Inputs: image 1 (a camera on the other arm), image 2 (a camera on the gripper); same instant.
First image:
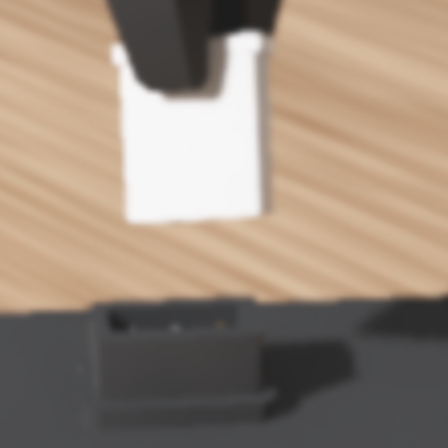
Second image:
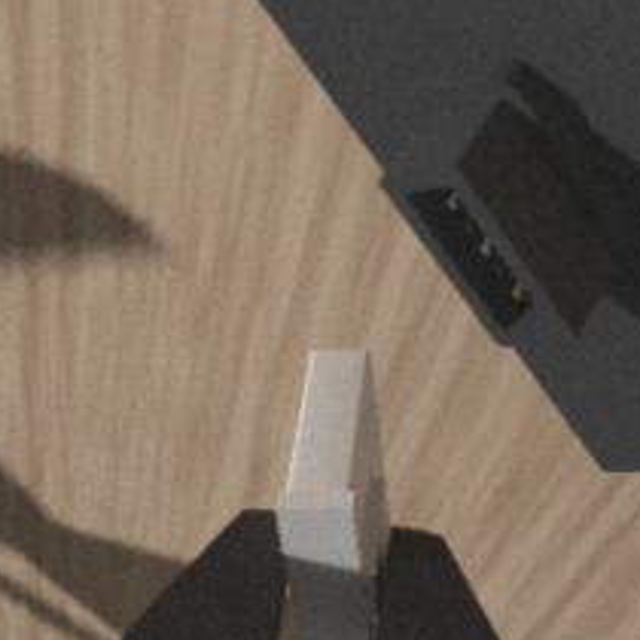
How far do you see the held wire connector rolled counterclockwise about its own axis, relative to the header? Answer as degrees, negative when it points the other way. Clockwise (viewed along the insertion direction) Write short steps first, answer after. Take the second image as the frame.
Across its leading end, its midline runs from (321, 426) to (380, 424)
Matched to the header, that would run from (326, 436) to (375, 414)
So it's rolled about 28° clockwise
Answer: -28
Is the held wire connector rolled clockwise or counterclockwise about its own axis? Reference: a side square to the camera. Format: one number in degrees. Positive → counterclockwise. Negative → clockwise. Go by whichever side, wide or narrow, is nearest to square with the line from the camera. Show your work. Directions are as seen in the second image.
Across its leading end, its midline runs from (321, 426) to (380, 424)
Square to the camera, that would run from (321, 421) to (379, 429)
So it's rolled about 11° counterclockwise
Answer: 11
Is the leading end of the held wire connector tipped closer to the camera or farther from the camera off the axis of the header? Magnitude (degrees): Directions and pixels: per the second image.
farther, 25°
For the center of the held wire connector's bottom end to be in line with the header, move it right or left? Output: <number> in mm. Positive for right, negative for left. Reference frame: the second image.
1.9
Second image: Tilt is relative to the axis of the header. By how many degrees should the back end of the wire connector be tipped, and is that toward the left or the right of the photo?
16°, toward the left.
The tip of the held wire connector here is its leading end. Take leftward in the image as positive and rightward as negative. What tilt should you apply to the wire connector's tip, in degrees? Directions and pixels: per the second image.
-16°
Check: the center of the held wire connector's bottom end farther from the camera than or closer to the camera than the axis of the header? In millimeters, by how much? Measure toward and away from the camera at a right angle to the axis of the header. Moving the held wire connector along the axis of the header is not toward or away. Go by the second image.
farther, 6.9 mm
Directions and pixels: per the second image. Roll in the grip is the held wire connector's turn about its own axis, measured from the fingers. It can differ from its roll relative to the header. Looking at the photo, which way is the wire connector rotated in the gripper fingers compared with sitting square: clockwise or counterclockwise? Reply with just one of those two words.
counterclockwise
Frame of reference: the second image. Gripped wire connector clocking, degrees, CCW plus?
+11°
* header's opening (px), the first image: (176, 317)
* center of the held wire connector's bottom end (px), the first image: (201, 219)
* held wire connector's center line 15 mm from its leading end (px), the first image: (196, 98)
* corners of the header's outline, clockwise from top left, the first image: (106, 308), (241, 303), (247, 326), (109, 332)
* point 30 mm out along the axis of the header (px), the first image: (178, 112)
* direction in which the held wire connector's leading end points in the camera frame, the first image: [0.04, 0.99, 0.13]
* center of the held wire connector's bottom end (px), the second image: (350, 425)
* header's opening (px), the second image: (478, 262)
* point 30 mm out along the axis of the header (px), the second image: (323, 507)
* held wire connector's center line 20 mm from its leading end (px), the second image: (329, 581)
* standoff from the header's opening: 18.5 mm
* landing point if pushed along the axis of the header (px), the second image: (440, 285)
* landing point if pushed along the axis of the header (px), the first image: (199, 343)
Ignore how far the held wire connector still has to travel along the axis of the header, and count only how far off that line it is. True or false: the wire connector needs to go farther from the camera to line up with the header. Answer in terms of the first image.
True
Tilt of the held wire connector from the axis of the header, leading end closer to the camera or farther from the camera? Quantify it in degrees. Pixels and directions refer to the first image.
closer, 29°
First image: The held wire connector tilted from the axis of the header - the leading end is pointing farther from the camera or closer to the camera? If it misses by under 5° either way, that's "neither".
closer
